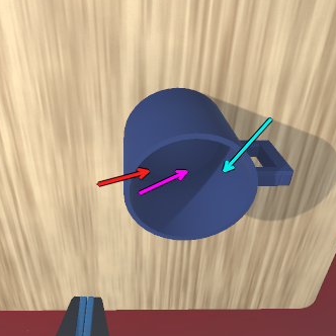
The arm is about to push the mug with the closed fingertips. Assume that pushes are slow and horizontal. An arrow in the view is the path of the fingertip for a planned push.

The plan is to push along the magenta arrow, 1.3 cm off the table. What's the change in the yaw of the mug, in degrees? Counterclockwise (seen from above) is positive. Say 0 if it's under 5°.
28
